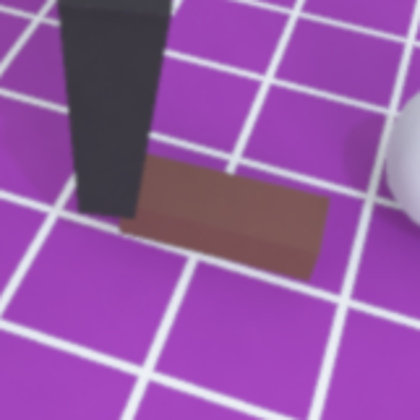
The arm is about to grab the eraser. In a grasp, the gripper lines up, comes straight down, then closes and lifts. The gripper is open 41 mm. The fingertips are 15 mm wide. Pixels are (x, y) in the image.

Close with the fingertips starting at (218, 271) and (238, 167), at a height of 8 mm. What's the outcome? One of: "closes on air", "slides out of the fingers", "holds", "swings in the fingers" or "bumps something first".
holds
